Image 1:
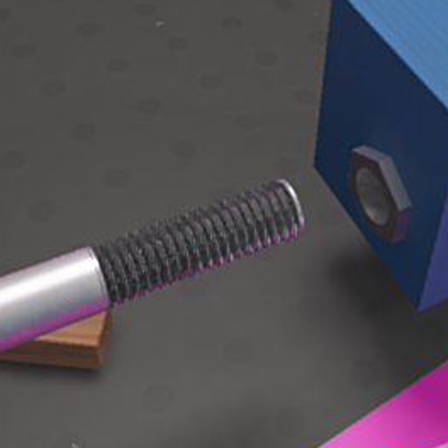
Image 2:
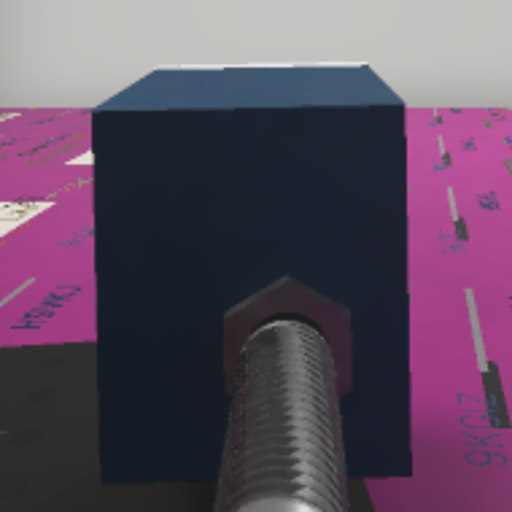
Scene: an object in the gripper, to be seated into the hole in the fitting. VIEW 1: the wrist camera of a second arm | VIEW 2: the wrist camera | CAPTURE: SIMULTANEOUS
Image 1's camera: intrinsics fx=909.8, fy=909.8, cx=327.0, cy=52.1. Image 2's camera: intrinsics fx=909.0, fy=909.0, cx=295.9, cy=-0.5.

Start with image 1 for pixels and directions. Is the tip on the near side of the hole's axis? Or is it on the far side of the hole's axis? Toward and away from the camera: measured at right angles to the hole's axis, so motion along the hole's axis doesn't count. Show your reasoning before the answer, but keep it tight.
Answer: Image 1: tip at [290, 207], hole at [371, 196]
Image 2: tip at [286, 366], hole at [287, 355]
Let g be the gap along the axis, d the offset away from image 1's camera, and s the offset downward in image 1
s ≈ -6.3 mm
In image 1 it looks 25.8 mm out along the axis: 0.91 g + 0.42 d = 25.8
In image 2 it looks 2.2 mm out along the axis: 0.38 g + 0.77 d + 0.51 s = 2.2
Solving: g = 32.5 mm, d = -9.0 mm
So: Near side

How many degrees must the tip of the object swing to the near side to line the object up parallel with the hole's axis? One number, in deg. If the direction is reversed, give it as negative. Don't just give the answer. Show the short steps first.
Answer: If it were straight, the object would be seen about 70° from end-on
It's seen about 70° from end-on
Its rear end leans 70 - 70 = 0°
So: 0

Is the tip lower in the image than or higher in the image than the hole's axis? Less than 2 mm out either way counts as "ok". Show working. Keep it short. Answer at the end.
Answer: Tip at [290, 207], hole at [371, 196]
Gap along the axis ≈ 32.6 mm
Pushed straight in, it lands at [375, 174]
Its miss has a component of 18.6 px toward the top of the picture
Scale that way ≈ 2.95 px/mm
Offset = 18.6 / 2.95 = 6.3 mm
So: Higher

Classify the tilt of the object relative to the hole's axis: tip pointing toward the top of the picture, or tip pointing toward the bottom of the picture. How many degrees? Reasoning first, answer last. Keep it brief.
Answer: Tip at [290, 207]
50 mm back along its center line: [143, 261]
If it were straight, that would be at [143, 263]
The difference has a component of 1.7 px toward the top of the picture
At about 3.37 px/mm, that's 1.7 / 3.37 = 0.5 mm
Its rear end leans asin(0.5 / 50) = 1° that way, so its tip points toward the bottom of the picture
So: 1° down
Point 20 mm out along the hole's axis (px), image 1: [321, 215]
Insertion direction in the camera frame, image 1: [0.86, -0.26, 0.43]
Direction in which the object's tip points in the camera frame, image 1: [0.87, -0.26, 0.42]
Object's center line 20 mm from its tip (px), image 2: [284, 413]
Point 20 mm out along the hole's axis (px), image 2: [287, 392]
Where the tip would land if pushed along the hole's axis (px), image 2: [286, 309]

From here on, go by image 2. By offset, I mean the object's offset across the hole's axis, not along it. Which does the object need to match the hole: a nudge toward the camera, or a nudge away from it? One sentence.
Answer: It needs a nudge away from the camera.

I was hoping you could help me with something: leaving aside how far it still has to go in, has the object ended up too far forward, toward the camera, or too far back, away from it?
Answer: forward
